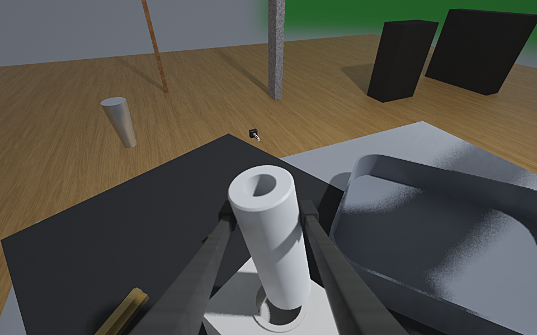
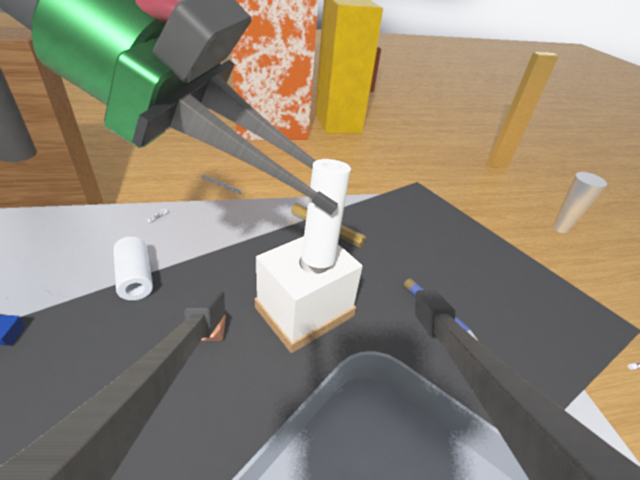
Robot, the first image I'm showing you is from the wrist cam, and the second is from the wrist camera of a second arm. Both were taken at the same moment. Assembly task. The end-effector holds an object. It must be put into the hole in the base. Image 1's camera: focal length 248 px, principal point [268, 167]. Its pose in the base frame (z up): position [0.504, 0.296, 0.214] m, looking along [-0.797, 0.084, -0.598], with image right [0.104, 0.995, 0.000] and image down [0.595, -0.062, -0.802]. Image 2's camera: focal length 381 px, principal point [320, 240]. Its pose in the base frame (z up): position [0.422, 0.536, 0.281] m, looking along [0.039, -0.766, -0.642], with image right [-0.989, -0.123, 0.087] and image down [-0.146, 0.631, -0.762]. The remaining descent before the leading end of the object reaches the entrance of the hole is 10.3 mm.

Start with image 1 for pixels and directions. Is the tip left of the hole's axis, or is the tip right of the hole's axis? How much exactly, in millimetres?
right, 4.5 mm

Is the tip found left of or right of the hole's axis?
right

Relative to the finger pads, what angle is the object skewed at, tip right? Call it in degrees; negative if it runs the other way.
+11

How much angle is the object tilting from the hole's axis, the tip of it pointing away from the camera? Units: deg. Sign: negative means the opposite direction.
+1

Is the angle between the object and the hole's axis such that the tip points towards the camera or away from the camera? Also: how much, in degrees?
away, 1°

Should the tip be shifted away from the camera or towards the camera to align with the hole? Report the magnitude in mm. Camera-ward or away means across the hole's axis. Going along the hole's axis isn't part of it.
towards, 3.8 mm

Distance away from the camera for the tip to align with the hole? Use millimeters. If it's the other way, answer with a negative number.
-3.8

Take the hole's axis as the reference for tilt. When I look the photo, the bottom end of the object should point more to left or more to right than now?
left

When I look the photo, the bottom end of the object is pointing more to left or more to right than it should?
right
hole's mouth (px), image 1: [278, 300]
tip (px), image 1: [287, 285]
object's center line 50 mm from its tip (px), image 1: [272, 228]
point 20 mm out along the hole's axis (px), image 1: [279, 281]
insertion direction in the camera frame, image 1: [0.00, 0.80, 0.60]
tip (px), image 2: [318, 258]
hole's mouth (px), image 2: [314, 262]
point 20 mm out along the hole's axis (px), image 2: [316, 244]
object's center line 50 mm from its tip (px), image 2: [326, 200]
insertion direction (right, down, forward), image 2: [-0.09, 0.76, 0.64]
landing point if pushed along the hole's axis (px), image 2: [317, 267]
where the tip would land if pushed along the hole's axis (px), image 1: [287, 294]

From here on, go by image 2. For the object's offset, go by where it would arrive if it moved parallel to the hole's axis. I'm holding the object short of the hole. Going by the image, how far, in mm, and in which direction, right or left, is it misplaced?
2.4 mm, right

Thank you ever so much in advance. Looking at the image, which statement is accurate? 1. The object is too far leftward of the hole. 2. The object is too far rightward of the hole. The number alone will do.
2
